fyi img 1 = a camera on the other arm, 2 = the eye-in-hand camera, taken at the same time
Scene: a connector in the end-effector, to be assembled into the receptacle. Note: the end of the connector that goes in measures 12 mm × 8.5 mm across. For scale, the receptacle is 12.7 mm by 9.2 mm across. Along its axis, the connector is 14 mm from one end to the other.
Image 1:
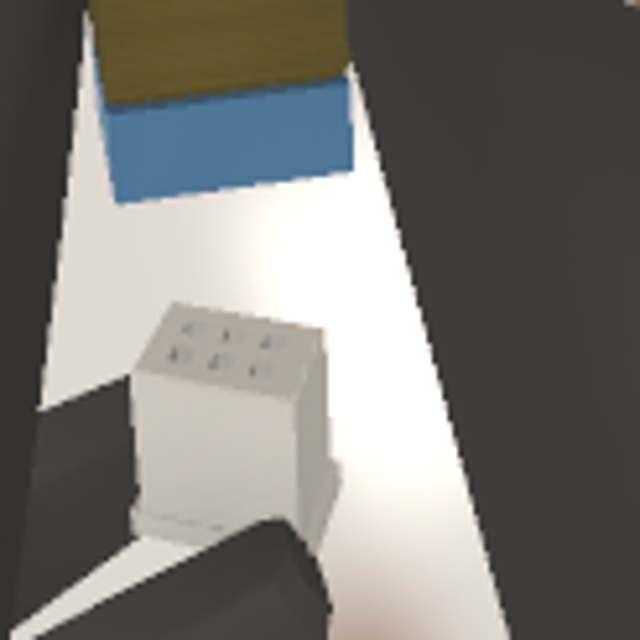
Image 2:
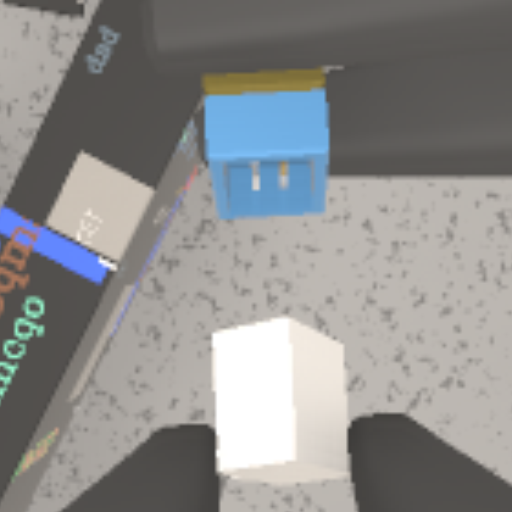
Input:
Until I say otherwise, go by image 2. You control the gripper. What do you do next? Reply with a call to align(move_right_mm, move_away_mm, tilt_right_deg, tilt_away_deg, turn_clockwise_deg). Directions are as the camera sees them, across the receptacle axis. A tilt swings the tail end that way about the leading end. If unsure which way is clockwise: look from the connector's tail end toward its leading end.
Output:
align(-0.1, 0.3, 0, 0, 28)
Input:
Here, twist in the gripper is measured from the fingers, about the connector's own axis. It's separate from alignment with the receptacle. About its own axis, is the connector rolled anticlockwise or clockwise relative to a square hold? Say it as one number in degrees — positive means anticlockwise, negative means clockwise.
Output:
28
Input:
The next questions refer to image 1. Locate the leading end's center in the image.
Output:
(228, 348)
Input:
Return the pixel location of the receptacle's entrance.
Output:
(219, 144)
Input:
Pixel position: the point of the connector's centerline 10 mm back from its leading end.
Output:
(236, 462)
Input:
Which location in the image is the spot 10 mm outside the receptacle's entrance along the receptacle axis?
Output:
(227, 270)
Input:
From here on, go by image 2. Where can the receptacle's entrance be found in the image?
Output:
(270, 188)
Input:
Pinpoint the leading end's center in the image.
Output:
(279, 336)
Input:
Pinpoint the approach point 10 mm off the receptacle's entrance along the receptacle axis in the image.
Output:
(275, 278)
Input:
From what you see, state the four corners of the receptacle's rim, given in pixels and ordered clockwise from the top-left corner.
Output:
(222, 163), (315, 158), (312, 210), (230, 215)
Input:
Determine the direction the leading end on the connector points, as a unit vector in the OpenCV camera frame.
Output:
[-0.06, -0.97, 0.22]
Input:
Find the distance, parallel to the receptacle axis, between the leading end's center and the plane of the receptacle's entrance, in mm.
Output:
16 mm
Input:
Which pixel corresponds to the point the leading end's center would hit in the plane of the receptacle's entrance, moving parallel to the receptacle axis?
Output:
(271, 187)
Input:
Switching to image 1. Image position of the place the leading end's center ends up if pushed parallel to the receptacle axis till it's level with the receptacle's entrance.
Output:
(215, 146)
